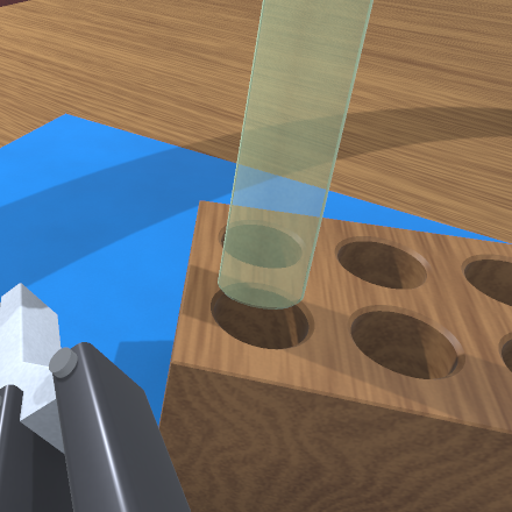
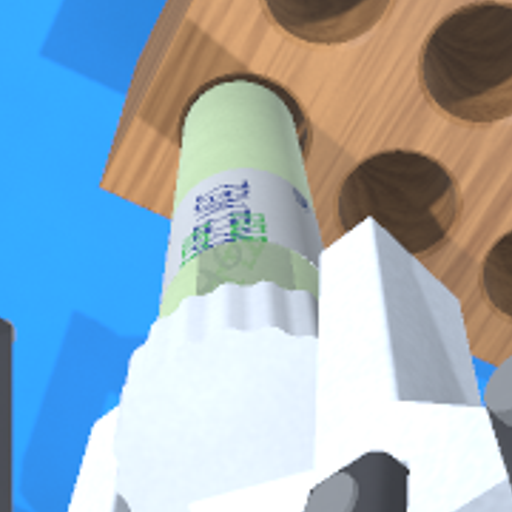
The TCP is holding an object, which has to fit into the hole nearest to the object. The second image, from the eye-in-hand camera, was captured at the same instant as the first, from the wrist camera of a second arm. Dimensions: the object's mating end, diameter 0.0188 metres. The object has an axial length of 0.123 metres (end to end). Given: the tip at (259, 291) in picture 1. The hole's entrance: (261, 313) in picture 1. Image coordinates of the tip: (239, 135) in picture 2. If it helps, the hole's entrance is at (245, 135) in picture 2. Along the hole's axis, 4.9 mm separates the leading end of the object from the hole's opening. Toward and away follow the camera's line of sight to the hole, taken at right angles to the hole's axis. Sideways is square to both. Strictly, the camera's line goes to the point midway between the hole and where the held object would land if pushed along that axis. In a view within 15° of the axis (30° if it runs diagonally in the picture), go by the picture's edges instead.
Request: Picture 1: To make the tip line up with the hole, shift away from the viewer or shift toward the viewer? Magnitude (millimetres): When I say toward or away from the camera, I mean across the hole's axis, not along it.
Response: 1.4 mm toward
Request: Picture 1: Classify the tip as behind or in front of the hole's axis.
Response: behind
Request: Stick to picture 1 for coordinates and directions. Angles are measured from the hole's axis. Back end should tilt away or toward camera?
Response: toward
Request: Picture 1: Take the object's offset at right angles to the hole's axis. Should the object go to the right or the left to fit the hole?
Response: It should go to the right.
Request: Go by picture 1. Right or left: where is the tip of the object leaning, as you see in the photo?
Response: right
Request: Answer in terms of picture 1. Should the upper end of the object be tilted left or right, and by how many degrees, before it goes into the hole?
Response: Right, 4 degrees
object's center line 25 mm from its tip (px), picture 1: (279, 186)
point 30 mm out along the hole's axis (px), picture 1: (295, 202)
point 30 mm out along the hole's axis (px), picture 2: (236, 217)
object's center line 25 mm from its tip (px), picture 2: (241, 171)
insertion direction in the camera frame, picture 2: [-0.02, -0.50, 0.87]
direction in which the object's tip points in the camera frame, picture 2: [-0.08, -0.30, 0.95]
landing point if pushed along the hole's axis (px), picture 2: (240, 123)
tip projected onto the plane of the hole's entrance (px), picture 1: (254, 307)
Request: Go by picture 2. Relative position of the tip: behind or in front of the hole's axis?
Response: in front
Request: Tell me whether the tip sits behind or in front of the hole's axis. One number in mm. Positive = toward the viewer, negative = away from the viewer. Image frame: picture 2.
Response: 2.1
